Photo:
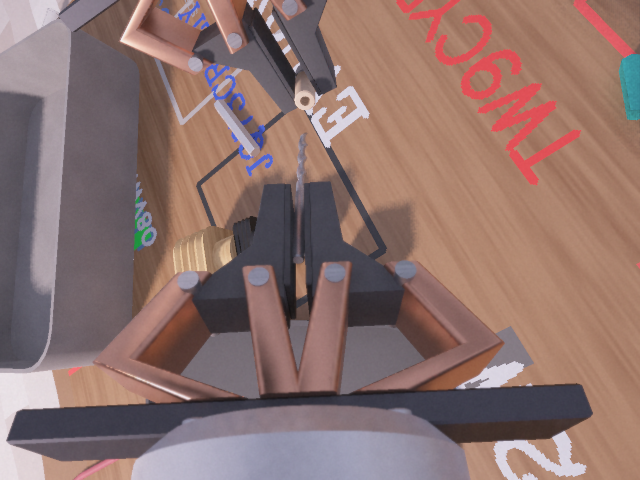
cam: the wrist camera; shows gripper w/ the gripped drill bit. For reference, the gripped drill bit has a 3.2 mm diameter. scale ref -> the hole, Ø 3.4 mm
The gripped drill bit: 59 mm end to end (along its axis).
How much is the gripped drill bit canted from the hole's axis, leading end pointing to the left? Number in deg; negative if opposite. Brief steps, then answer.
Leading end at [303, 135]
50 mm back along its center line: [299, 235]
If it were straight, that would be at [303, 237]
The difference has a component of 4.2 px to the left
At about 3.91 px/mm, that's 4.2 / 3.91 = 1.1 mm
Its tail end leans asin(1.1 / 50) = 1° that way, so its leading end points to the right
Answer: -1
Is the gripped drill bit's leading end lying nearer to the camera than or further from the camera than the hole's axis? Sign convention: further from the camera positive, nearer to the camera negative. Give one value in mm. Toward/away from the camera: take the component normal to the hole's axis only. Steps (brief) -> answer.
Leading end at [303, 135], hole at [305, 101]
Gap along the axis ≈ 4.7 mm
Pushed straight in, it lands at [303, 128]
Its miss has a component of 27.3 px further from the camera
Scale that way ≈ 2.71 px/mm
Offset = 27.3 / 2.71 = 10.1 mm
Answer: 10.1
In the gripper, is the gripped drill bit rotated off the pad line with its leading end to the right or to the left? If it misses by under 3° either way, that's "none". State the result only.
none
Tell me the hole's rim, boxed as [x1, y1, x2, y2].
[300, 96, 310, 105]
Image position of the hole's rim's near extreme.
[305, 96]
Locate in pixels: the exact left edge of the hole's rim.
[300, 101]
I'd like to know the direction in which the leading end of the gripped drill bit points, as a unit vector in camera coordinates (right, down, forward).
[-0.01, -0.69, 0.73]
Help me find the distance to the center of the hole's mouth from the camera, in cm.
15.0 cm
